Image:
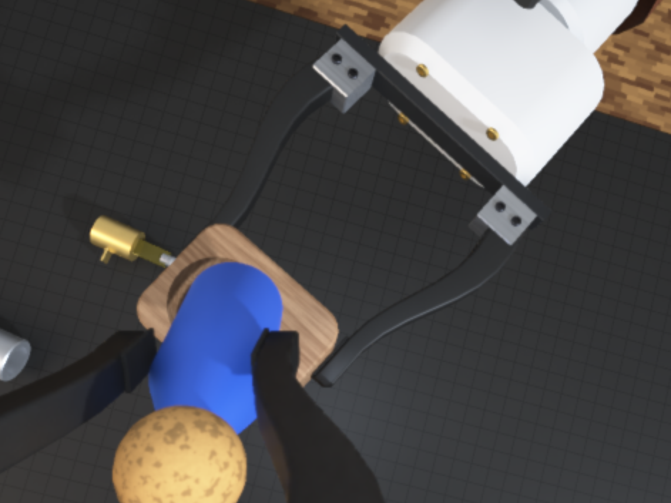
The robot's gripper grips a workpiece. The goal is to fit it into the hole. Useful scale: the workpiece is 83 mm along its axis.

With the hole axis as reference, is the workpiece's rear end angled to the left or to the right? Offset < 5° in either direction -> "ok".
ok
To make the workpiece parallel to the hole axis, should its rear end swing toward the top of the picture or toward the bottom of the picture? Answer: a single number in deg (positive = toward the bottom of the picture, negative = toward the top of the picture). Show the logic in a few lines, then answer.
Bottom at [236, 305]
50 mm back along its center line: [203, 404]
If it were straight, that would be at [206, 261]
The difference has a component of 136.8 px toward the bottom of the picture
At about 4.8 px/mm, that's 136.8 / 4.8 = 28.5 mm
Its rear end leans asin(28.5 / 50) = 35° that way, so its bottom points toward the top of the picture
Answer: -35
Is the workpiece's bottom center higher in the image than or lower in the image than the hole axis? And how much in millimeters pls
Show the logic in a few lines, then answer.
Bottom at [236, 305], hole at [216, 304]
Gap along the axis ≈ 14.4 mm
Pushed straight in, it lands at [241, 313]
Its miss has a component of 8.7 px toward the bottom of the picture
Scale that way ≈ 3.28 px/mm
Offset = 8.7 / 3.28 = 2.7 mm
Answer: lower, 2.7 mm
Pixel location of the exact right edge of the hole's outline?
[265, 305]
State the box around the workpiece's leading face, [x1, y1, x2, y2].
[190, 263, 280, 344]
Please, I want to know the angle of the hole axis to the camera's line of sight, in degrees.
13°
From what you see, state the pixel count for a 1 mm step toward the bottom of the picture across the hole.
3.3
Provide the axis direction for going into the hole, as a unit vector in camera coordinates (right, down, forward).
[-0.10, 0.08, 0.99]
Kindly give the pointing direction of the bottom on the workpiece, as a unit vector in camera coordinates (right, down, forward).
[-0.05, -0.51, 0.86]
